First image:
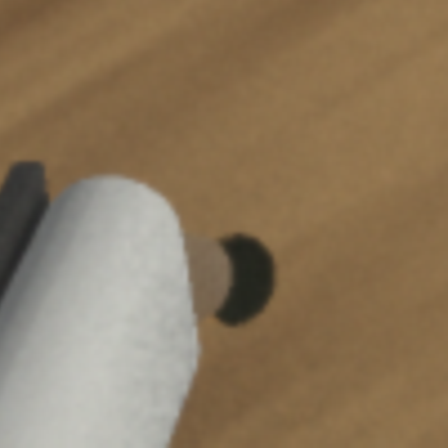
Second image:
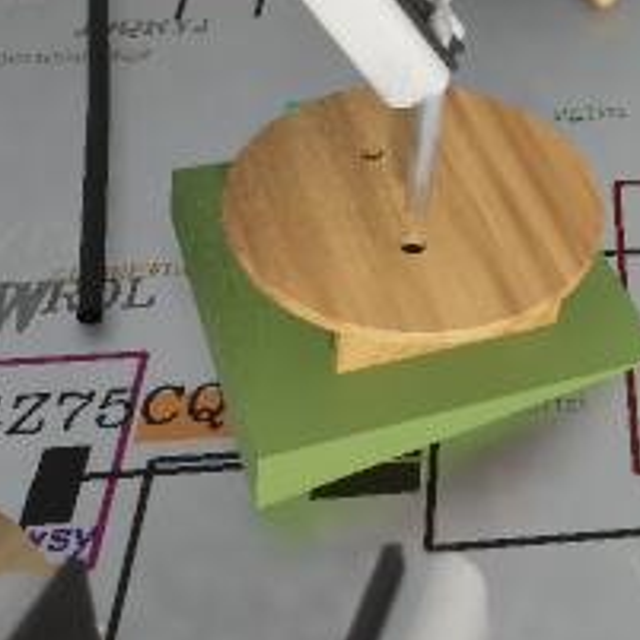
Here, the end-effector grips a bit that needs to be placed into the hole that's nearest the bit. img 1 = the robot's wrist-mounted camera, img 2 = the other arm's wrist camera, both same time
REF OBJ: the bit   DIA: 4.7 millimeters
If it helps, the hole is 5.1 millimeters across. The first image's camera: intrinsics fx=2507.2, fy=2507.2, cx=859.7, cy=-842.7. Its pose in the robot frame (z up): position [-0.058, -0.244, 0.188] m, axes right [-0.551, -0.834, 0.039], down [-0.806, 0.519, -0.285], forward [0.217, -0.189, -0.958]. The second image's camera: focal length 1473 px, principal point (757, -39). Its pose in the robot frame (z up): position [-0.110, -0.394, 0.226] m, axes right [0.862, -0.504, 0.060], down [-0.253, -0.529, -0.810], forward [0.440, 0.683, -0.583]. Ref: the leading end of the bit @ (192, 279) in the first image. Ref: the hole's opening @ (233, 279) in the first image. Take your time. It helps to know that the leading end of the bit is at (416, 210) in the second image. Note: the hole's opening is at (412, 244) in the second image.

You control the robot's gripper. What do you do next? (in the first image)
It's lined up and straight, so guide it straight in.

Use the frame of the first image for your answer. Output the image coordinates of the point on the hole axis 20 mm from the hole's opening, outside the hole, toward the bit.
(129, 274)

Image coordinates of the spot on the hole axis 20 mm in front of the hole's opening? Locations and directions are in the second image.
(422, 160)

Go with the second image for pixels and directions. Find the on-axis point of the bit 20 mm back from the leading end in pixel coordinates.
(426, 123)

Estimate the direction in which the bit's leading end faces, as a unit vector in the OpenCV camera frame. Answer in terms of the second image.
[-0.20, 0.84, 0.50]

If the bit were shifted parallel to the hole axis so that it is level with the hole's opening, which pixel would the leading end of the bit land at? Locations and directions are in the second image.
(412, 243)

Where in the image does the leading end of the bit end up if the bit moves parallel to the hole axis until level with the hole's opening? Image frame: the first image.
(231, 281)

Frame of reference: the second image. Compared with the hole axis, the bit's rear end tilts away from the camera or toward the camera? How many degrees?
0 degrees
